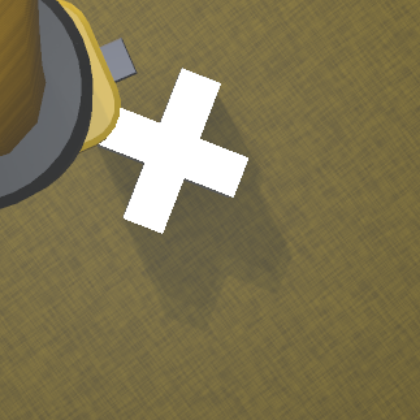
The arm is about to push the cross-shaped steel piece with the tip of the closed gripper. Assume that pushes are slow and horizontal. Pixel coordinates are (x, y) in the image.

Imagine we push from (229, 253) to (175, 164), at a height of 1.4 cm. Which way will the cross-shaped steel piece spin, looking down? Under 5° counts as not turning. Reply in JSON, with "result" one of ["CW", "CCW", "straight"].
{"result": "straight"}

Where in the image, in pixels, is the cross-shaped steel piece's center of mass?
(170, 151)

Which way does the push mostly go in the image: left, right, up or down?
up
